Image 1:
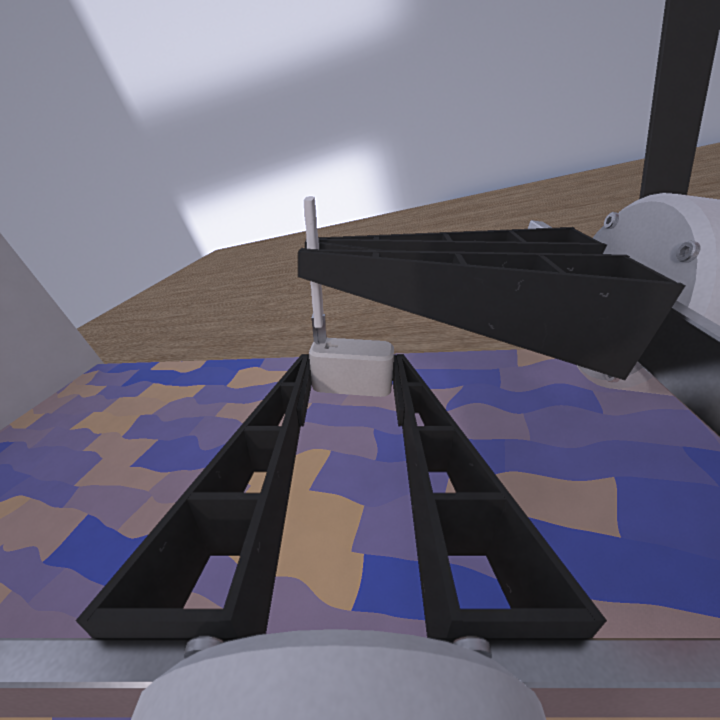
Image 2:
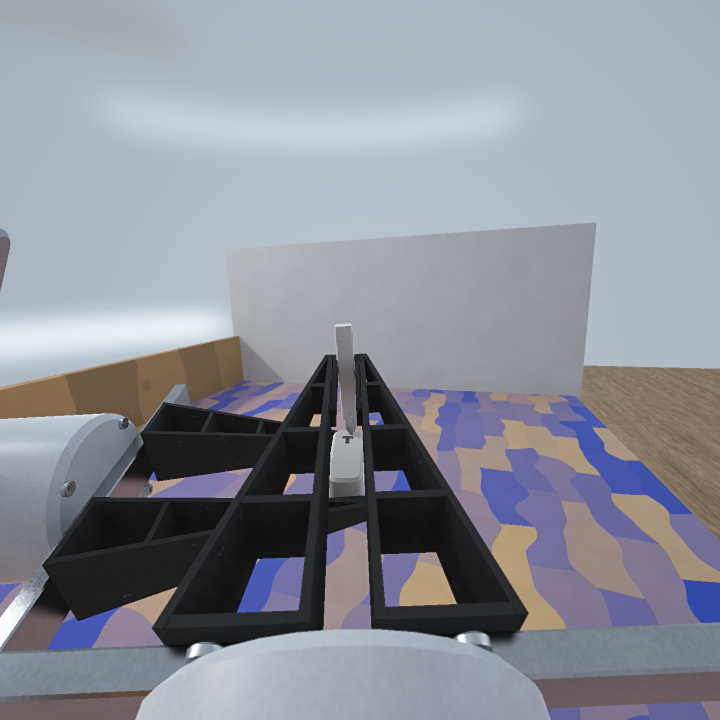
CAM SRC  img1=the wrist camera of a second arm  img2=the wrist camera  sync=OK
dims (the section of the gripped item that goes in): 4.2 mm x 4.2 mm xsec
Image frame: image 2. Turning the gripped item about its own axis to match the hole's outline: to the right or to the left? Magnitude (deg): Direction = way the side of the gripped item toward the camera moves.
left, 4°
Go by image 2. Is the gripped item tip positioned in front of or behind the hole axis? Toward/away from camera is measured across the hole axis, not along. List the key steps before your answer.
Image 2: tip at [351, 432], hole at [347, 439]
Image 1: tip at [321, 342], hole at [331, 345]
Let g be the gap along the axis, d the offset away from image 2's camera, and s the offset to the right in image 2
s ≈ 1.6 mm
In image 2 it looks 2.6 mm out along the axis: 0.78 g + 0.63 d = 2.6
In image 1 it looks -3.7 mm across the axis (right is positive): -0.99 d + 0.12 s = -3.7
Solving: g = 0.2 mm, d = 3.9 mm
Answer: behind
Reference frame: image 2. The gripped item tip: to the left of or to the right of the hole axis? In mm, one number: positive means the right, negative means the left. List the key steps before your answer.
Tip at [351, 432], hole at [347, 439]
Gap along the axis ≈ 0.2 mm
Pushed straight in, it lands at [351, 433]
Its miss has a component of 3.9 px to the right
Scale that way ≈ 2.48 px/mm
Offset = 3.9 / 2.48 = 1.6 mm
Answer: 1.6
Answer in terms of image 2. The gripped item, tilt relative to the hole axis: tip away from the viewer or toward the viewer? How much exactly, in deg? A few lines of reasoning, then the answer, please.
If it were straight, the gripped item would be seen about 52° from end-on
It's seen about 52° from end-on
Its tail end leans 52 - 52 = 0°
Answer: 0°
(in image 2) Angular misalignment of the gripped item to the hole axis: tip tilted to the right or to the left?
right
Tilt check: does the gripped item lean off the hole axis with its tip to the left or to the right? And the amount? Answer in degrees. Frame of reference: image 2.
right, 2°
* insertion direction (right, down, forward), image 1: [0.00, 0.84, 0.54]
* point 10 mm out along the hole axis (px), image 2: [346, 419]
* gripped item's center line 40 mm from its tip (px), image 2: [344, 343]
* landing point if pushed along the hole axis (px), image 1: [321, 343]
